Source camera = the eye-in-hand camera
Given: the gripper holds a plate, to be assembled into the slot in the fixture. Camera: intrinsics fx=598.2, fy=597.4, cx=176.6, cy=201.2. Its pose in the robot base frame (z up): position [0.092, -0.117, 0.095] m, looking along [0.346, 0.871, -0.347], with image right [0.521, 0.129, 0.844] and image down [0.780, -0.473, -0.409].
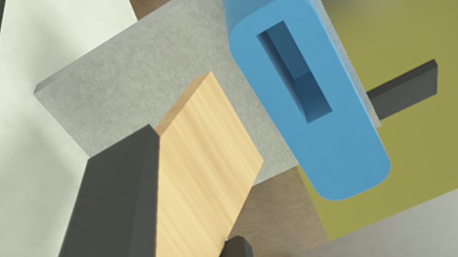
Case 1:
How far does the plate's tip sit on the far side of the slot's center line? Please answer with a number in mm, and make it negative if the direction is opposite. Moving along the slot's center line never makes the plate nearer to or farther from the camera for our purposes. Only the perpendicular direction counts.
6.7
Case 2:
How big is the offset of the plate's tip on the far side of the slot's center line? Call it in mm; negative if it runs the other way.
6.7
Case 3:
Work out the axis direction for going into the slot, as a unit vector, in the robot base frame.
[-0.24, 0.97, 0.00]
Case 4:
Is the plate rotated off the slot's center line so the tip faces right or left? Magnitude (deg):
Right, 19 deg
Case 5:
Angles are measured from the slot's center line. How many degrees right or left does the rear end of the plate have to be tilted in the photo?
19° right.
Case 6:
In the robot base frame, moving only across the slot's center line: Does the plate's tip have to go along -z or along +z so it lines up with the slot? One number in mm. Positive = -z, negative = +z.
-23.2
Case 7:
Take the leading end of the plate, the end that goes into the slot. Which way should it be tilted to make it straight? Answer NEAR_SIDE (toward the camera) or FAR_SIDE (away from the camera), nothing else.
NEAR_SIDE
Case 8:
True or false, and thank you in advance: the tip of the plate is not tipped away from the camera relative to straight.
False
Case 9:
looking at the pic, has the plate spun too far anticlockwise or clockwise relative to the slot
anticlockwise
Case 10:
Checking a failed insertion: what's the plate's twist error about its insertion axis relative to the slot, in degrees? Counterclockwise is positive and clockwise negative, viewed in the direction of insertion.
2°
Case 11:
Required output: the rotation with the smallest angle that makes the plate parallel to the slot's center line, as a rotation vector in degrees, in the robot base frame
[-16, -4, 13]
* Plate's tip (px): [229, 120]
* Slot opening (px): [296, 75]
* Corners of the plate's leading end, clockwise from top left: [194, 78], [211, 70], [263, 160], [246, 166]
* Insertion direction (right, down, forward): [0.00, -0.64, 0.76]
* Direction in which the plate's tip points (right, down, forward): [0.36, -0.58, 0.74]
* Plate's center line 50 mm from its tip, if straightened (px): [243, 231]
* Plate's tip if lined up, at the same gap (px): [299, 84]
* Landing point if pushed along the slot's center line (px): [228, 110]
